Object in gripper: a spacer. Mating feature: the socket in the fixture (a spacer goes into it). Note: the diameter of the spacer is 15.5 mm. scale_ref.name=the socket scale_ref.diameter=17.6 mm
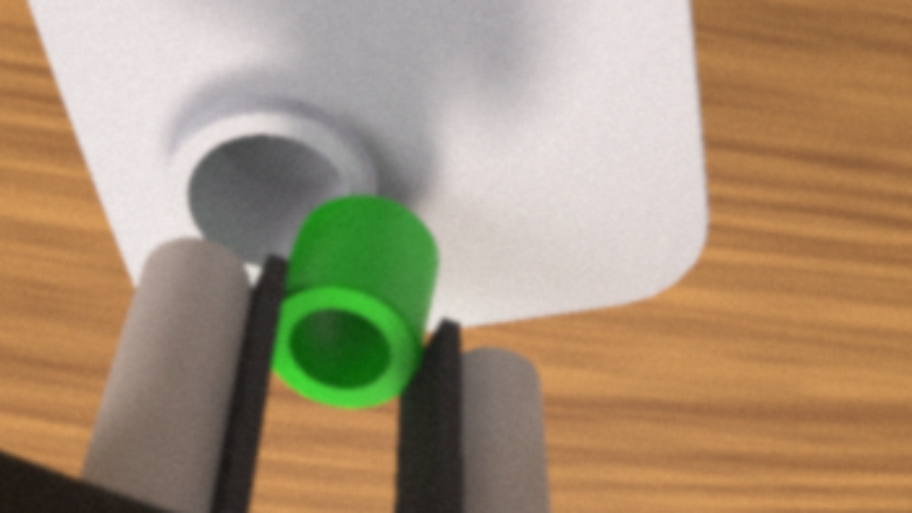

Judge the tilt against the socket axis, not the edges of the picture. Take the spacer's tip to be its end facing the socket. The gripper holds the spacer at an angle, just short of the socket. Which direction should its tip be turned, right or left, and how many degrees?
Left, 6.9 degrees
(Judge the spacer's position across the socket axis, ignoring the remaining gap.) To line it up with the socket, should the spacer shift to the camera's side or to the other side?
the camera's side
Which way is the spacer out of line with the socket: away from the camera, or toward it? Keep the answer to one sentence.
It is out of line away from the camera.
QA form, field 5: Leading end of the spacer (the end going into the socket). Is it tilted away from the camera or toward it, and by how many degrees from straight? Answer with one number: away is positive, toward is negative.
2.4°
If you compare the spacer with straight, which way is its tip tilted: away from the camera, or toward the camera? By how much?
Away from the camera, 2.4 degrees
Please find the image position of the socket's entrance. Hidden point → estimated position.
(268, 203)
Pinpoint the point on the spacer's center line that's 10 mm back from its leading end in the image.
(350, 312)
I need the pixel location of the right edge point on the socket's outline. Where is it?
(350, 215)
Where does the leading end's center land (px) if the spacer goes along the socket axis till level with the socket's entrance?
(368, 242)
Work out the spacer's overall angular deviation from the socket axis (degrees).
7.3°
